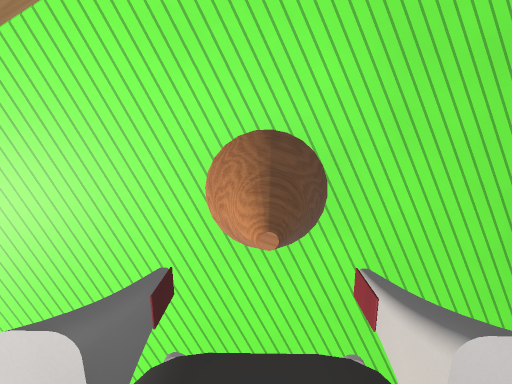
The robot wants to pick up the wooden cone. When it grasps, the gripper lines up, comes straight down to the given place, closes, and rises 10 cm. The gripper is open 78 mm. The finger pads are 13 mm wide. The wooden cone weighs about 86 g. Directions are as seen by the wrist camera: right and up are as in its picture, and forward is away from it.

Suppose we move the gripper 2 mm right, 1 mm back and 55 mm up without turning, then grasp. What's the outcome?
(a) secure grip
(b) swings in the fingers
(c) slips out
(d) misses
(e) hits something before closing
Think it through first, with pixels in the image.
Open fingertips: (177, 154) and (359, 153)
Their height above the table: 53 mm
Way in: clear.
Between the pads: nothing. They close 6 mm to the side of it.
Answer: d

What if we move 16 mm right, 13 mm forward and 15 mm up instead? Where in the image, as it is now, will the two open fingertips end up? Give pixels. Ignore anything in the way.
(215, 241) and (378, 242)

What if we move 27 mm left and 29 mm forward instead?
(139, 263) and (283, 263)

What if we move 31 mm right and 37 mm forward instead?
(247, 259) and (385, 260)

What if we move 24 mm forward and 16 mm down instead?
(187, 296) and (337, 298)

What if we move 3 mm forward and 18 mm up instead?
(175, 237) and (352, 238)

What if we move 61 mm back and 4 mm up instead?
(84, 357) and (466, 362)

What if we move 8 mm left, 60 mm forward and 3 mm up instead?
(189, 246) and (308, 246)
